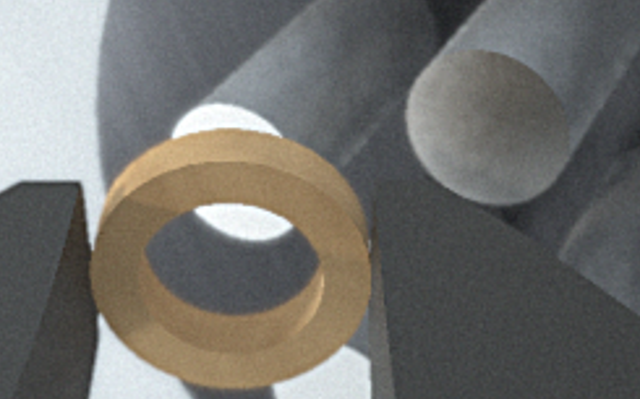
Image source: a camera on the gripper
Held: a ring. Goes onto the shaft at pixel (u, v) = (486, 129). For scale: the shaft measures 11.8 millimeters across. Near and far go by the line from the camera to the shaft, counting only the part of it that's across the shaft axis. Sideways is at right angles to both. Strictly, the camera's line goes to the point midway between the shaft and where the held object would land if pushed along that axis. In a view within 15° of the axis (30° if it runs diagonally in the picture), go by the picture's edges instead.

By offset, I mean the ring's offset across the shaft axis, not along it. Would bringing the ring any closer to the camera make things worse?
No

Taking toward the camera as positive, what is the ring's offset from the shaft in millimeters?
-14.0 mm

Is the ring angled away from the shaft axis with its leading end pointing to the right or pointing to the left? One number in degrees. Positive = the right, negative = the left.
-21

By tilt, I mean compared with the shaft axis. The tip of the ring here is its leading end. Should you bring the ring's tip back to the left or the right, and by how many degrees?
The right, 21°

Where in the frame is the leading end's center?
[233, 244]

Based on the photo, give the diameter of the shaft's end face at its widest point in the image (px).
171 px

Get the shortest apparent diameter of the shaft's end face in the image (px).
145 px

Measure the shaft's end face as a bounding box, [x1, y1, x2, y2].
[406, 49, 569, 204]

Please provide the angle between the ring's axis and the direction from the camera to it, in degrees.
35°

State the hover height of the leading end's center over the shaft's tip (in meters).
0.0102 m

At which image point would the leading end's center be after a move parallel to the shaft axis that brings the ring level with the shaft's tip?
[296, 176]

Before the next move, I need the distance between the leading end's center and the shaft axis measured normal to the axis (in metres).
0.0163 m
